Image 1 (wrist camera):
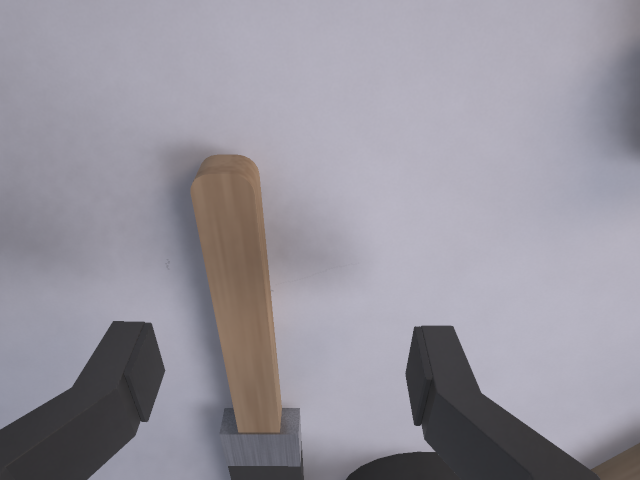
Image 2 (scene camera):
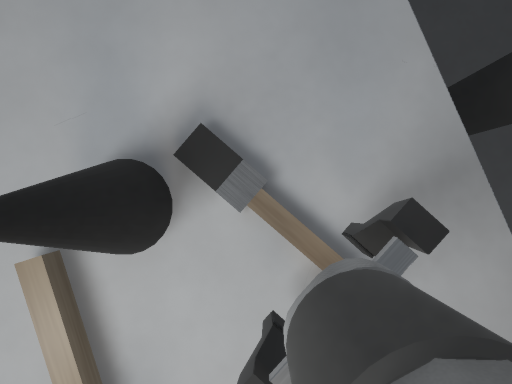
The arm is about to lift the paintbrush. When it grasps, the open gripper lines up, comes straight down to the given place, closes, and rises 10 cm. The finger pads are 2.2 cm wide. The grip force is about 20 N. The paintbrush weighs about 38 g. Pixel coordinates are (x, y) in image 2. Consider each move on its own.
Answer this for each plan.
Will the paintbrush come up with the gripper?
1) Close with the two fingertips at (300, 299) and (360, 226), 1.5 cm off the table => No
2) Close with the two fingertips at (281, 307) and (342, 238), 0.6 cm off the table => Yes
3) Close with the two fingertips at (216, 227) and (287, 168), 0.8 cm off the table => Yes
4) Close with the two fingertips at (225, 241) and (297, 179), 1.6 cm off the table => No
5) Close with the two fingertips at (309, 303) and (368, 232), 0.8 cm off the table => Yes
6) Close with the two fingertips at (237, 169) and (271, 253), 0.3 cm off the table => No
